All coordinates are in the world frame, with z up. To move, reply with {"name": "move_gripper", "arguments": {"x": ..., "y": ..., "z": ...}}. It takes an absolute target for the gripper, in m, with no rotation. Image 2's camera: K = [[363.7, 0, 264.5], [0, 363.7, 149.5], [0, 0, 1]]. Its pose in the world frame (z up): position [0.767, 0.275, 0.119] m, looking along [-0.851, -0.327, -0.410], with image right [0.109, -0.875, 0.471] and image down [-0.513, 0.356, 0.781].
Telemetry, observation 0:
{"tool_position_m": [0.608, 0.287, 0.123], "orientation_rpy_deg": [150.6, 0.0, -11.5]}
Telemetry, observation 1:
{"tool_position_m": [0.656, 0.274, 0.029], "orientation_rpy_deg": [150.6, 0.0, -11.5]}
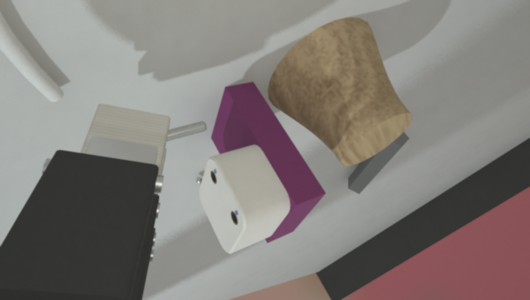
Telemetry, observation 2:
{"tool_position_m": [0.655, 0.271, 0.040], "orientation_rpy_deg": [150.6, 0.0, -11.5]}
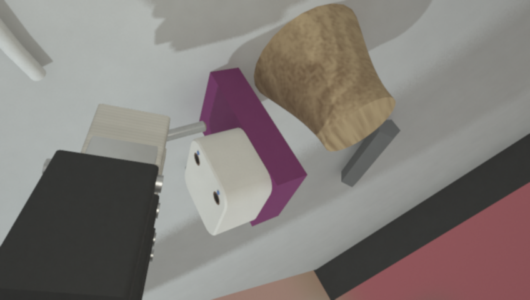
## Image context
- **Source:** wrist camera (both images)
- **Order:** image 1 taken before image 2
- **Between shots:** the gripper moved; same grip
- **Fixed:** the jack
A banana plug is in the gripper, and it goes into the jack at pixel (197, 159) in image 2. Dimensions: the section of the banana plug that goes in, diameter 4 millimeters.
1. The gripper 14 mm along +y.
{"name": "move_gripper", "arguments": {"x": 0.655, "y": 0.285, "z": 0.040}}
